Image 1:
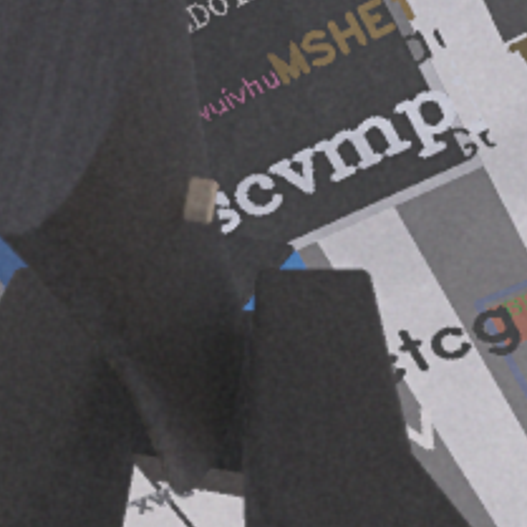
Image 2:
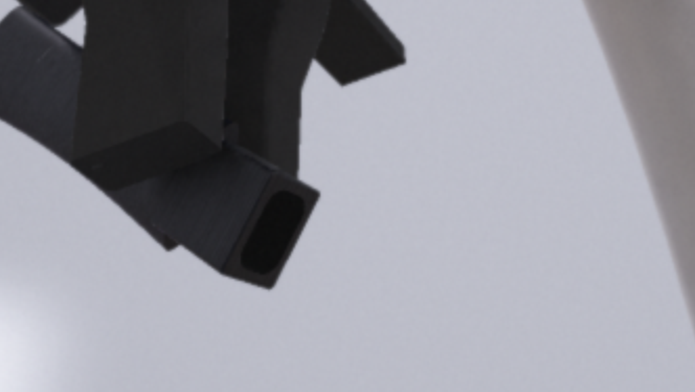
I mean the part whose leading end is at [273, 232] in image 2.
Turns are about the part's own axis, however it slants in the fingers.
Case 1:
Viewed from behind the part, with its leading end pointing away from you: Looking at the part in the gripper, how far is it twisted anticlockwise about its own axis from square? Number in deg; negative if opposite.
-10
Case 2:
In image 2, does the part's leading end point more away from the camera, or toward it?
toward
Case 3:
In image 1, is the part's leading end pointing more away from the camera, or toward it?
away
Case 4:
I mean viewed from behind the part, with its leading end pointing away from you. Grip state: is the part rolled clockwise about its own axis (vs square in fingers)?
yes
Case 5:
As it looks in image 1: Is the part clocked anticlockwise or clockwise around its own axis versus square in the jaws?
clockwise
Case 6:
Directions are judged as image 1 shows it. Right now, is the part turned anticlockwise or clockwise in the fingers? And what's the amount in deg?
10° clockwise
